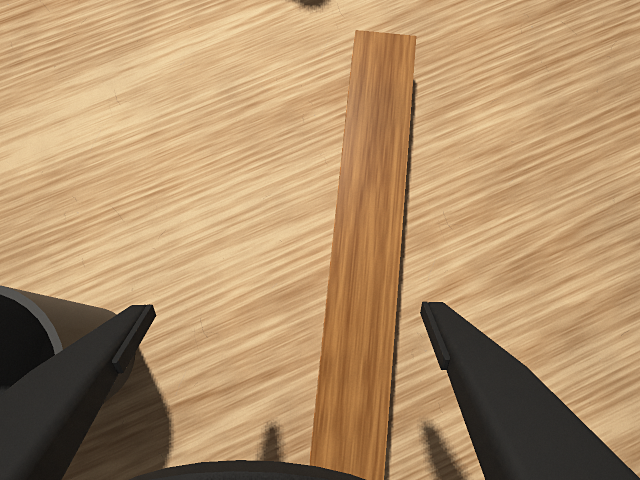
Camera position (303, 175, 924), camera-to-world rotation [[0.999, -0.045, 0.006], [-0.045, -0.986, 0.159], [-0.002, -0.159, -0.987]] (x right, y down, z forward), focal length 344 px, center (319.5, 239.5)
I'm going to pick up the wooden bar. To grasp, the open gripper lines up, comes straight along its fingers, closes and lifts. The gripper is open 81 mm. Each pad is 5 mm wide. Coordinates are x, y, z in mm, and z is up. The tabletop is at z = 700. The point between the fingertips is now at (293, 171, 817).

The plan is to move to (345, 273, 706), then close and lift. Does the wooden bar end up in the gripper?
Yes

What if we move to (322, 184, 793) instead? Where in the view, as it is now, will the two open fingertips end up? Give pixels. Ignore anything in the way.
(263, 270) and (477, 268)

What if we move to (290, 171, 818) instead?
(143, 309) and (411, 307)

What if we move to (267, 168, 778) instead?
(135, 317) and (331, 315)

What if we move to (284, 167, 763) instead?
(191, 314) and (369, 312)
